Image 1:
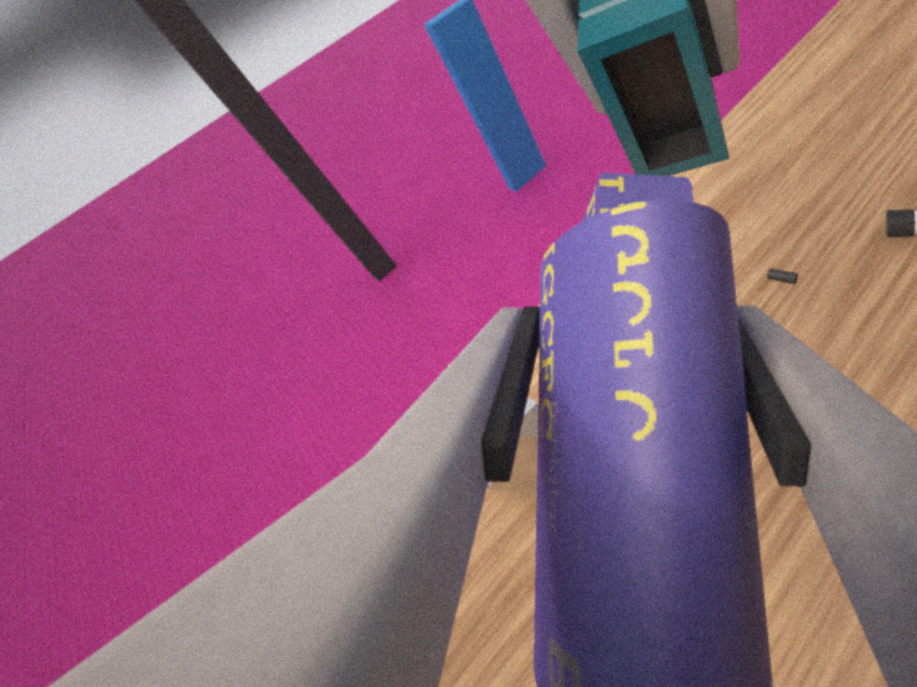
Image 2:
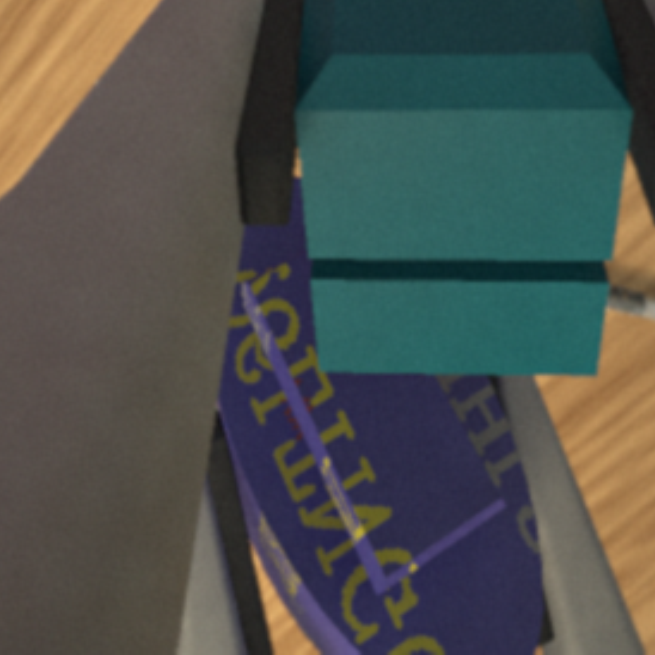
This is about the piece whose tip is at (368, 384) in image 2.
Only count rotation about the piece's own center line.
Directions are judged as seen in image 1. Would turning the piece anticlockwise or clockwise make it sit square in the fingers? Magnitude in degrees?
10 deg anticlockwise
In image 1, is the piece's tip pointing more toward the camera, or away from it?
away
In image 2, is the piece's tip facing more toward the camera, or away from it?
toward
